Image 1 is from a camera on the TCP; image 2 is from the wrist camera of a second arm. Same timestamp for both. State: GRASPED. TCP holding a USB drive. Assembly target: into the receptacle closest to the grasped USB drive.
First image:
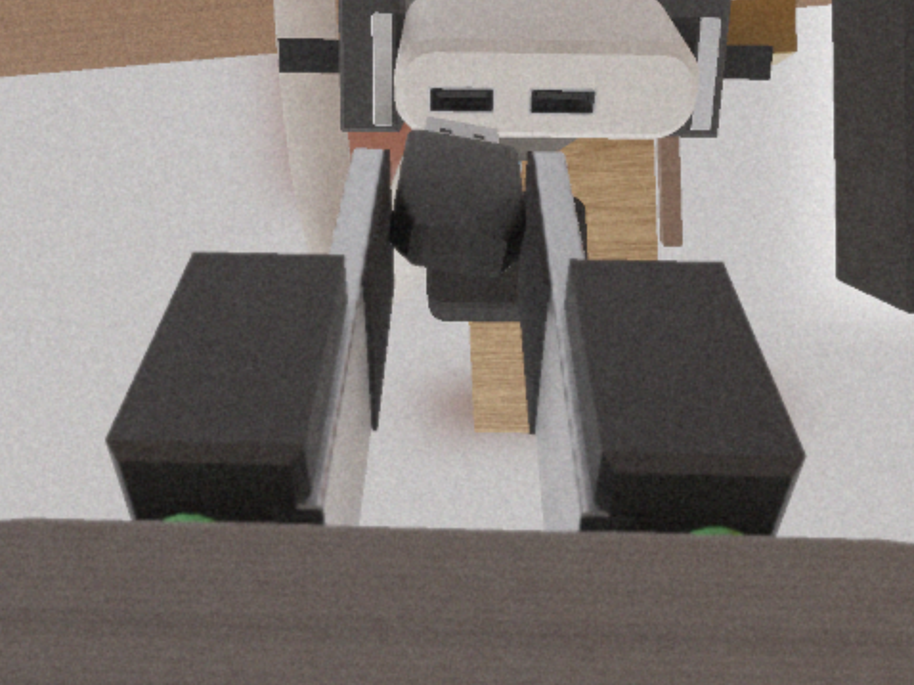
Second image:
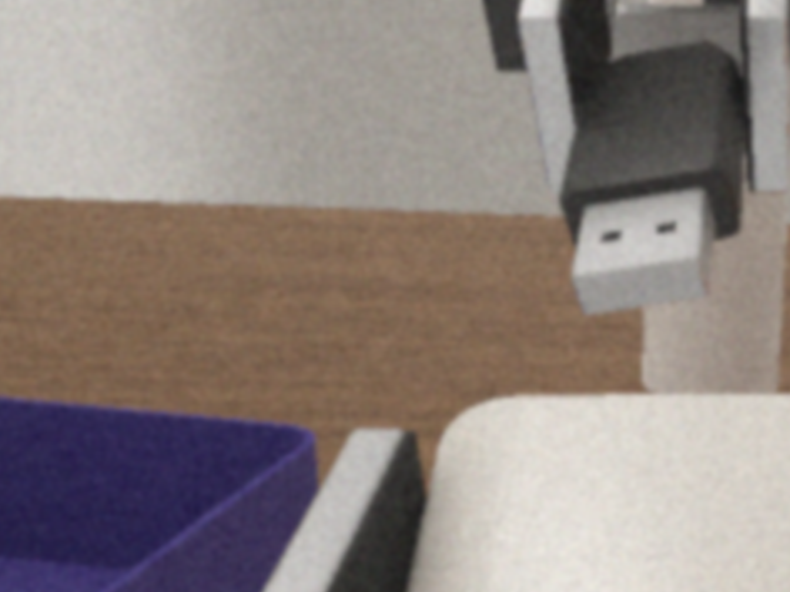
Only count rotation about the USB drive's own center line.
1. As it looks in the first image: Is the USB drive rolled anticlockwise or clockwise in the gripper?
Clockwise
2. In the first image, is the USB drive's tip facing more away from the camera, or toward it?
Away
